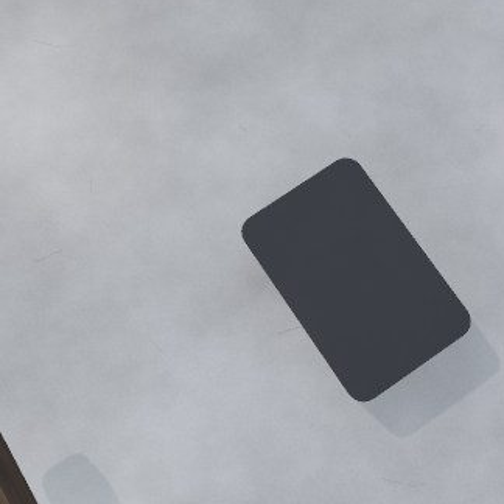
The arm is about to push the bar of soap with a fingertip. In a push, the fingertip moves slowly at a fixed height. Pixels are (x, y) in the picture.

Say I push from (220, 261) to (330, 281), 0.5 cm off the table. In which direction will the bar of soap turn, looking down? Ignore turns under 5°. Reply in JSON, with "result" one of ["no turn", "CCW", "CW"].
{"result": "CW"}
